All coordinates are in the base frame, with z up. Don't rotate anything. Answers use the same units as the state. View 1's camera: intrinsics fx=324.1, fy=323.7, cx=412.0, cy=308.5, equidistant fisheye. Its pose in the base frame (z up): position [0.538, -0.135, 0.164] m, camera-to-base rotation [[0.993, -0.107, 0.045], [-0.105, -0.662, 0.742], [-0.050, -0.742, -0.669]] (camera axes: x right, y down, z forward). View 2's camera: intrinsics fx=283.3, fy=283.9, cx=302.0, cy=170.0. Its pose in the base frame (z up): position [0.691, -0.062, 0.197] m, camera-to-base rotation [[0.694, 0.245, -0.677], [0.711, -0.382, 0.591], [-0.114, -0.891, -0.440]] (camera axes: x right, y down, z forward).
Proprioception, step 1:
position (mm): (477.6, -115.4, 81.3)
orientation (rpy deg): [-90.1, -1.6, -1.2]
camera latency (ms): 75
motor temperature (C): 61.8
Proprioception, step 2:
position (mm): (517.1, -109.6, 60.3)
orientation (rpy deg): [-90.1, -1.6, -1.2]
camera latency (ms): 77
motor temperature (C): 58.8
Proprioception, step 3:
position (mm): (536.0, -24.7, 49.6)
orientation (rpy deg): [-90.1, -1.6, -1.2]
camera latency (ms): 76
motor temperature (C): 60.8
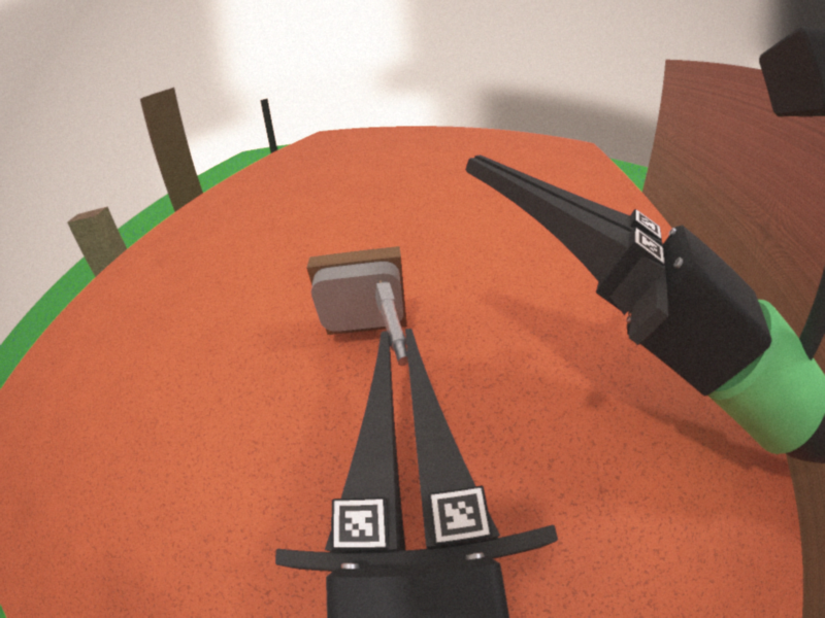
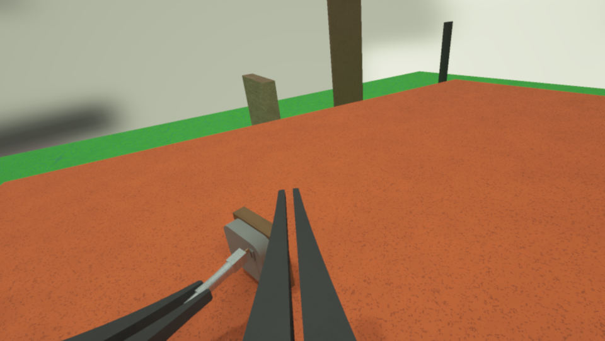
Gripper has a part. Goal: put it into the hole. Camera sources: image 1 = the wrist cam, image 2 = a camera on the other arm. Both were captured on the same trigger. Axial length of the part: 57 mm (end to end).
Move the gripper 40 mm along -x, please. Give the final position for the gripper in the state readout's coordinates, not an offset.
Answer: (496.0, -24.7, 49.6)

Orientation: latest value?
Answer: [-90.1, -1.6, -1.2]

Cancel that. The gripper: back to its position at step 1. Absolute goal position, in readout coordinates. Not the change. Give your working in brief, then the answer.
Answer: Now at (536.0, -24.7, 49.6)
Move by (-58.4, -90.7, 31.7)
x: 536.0 - 58.4 = 477.6
y: -24.7 - 90.7 = -115.4
z: 49.6 + 31.7 = 81.3
=> (477.6, -115.4, 81.3)
